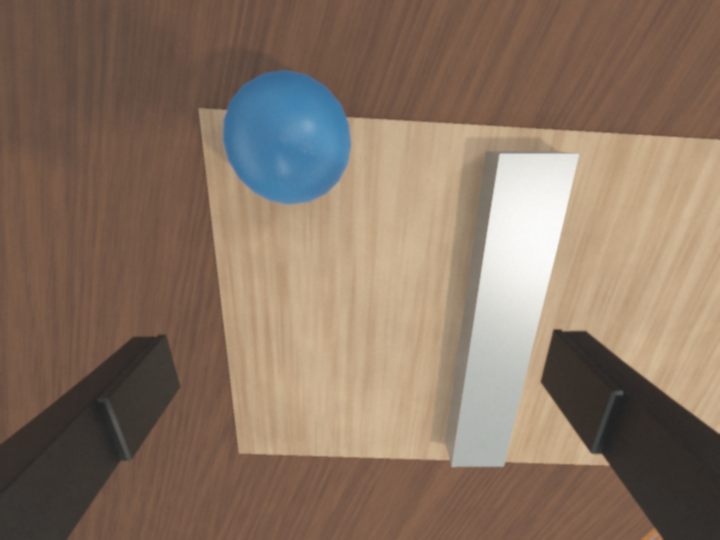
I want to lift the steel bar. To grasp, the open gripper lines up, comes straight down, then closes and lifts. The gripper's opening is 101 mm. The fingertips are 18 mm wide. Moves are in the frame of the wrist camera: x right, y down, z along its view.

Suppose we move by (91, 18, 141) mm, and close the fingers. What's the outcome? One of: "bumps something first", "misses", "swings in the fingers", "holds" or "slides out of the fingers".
holds

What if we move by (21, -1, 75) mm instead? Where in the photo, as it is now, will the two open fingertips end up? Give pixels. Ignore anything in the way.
(300, 318) and (506, 315)
